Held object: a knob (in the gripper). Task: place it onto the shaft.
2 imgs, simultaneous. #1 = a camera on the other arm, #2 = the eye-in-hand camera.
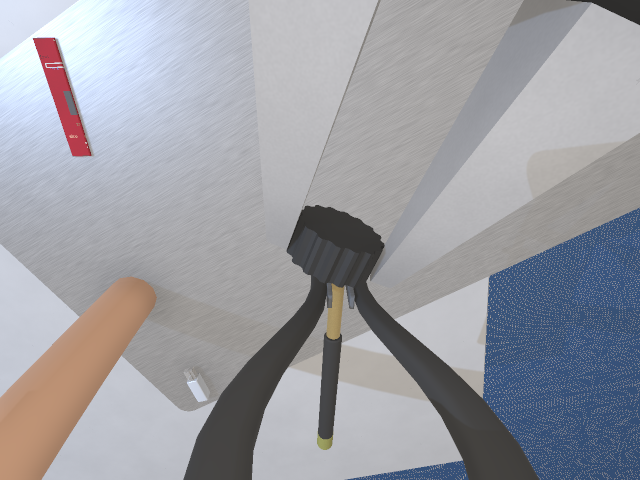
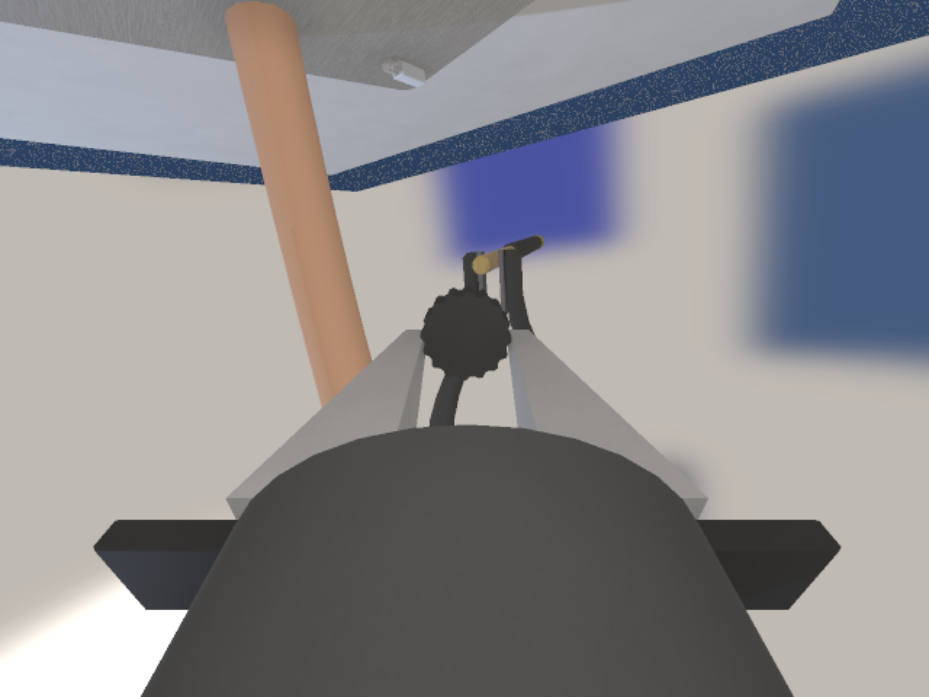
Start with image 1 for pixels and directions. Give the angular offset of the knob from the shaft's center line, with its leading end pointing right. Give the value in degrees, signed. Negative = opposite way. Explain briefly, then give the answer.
Leading end at x=328, y=259
10 mm back along its center line: x=338, y=236
If it were straight, that would be at x=329, y=234
The difference has a component of 8.9 px right
At about 2.85 px/mm, that's 8.9 / 2.85 = 3.1 mm
Its tail end leans asin(3.1 / 10) = 18° that way, so its leading end points left
Final answer: -18
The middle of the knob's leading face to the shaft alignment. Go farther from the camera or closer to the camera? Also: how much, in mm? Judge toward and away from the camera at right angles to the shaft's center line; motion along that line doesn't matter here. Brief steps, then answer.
Image 1: leading end at x=328, y=259, shaft at x=340, y=244
Image 2: leading end at x=466, y=327, shaft at x=480, y=265
Let g be the gap along the axis, d the offset away from image 1's camera, and s the offset to the right in image 1
s ≈ -4.4 mm
In image 1 it looks -5.7 mm out along the axis: 0.89 g + 0.45 d + 0.01 s = -5.7
In image 2 it looks 19.5 mm across the axis (down is positive): -0.93 d + 0.37 s = 19.5
Solving: g = 5.1 mm, d = -22.7 mm
Final answer: 22.7 mm farther
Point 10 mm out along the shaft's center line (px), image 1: x=341, y=223
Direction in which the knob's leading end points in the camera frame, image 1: [-0.35, 0.83, 0.43]
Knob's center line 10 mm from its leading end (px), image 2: x=466, y=335
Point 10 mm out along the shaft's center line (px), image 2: x=472, y=268
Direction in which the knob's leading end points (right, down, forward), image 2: [0.00, -0.31, 0.95]
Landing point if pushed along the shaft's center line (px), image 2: x=470, y=324
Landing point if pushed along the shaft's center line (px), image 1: x=327, y=271
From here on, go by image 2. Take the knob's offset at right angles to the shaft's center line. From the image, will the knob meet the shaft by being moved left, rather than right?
No
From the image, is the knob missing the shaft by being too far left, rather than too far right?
Yes
